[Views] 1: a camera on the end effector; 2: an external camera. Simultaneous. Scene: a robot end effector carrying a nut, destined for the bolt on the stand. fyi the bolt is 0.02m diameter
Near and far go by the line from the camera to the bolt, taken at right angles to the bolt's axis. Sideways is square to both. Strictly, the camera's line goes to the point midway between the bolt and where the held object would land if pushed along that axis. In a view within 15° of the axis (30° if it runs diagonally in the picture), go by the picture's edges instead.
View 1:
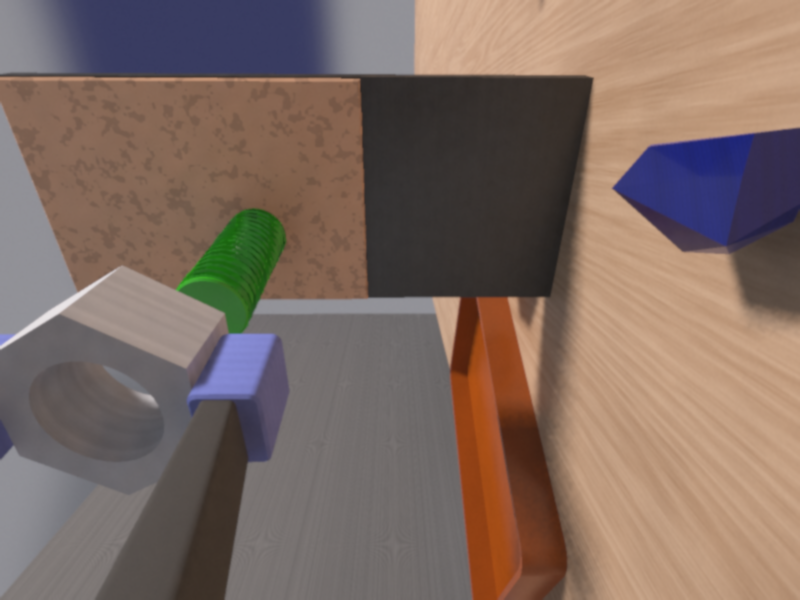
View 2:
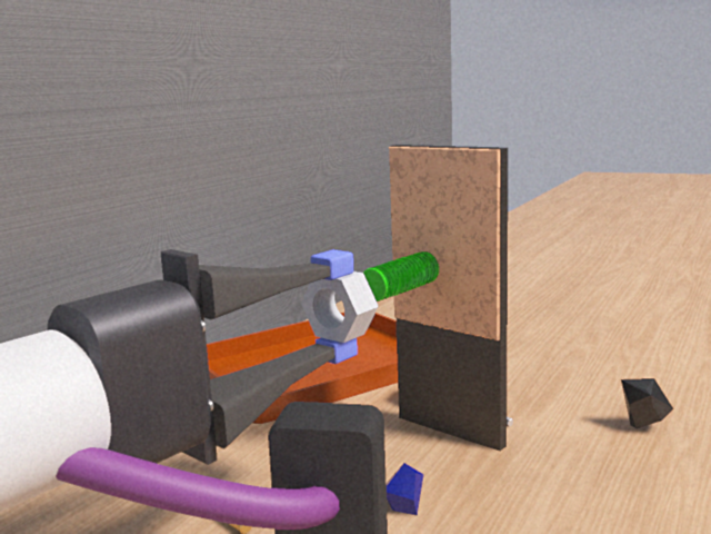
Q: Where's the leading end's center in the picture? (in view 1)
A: (149, 353)
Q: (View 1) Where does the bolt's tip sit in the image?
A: (209, 312)
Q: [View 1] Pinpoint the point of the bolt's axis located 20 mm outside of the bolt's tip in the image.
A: (179, 361)
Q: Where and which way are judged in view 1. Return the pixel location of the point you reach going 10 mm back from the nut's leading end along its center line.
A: (121, 387)
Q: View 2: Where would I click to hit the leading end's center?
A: (349, 301)
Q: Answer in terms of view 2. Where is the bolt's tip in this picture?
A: (372, 285)
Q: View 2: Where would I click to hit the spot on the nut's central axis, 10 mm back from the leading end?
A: (337, 305)
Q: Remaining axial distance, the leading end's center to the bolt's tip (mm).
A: 29.4 mm
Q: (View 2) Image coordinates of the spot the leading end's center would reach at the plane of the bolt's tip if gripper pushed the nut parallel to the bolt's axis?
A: (385, 288)
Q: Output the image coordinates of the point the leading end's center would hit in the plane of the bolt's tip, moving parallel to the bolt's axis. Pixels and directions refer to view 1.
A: (203, 279)
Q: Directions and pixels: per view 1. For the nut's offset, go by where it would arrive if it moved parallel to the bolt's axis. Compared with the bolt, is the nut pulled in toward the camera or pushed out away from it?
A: Pulled in
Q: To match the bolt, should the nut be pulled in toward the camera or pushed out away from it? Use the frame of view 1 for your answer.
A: Pushed out
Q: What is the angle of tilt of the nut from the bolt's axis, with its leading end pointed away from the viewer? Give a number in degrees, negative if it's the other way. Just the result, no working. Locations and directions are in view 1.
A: +2
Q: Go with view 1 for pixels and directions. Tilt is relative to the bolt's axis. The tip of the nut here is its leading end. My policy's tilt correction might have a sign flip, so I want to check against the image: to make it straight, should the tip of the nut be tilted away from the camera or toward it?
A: The tip should be tilted toward the camera.
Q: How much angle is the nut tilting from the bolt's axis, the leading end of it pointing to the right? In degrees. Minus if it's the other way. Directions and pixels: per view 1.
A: +3
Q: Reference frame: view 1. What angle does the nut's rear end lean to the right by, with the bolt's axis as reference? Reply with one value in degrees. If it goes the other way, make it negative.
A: -3
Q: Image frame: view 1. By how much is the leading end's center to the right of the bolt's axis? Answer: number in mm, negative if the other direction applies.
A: -5.5
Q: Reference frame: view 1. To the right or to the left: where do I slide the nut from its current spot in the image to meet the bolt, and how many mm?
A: To the right, 5.5 mm
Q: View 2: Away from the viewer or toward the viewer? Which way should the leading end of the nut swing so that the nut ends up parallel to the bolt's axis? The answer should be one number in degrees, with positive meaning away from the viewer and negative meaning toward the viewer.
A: -3
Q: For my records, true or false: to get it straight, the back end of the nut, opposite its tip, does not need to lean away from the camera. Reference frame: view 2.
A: False
